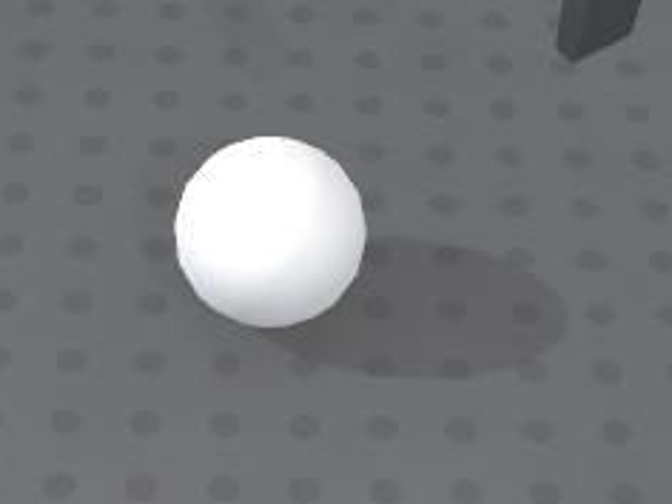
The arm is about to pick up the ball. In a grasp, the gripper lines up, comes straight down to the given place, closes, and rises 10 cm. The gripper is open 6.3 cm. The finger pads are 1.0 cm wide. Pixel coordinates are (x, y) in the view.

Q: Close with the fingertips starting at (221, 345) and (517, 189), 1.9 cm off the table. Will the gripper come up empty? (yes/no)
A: yes
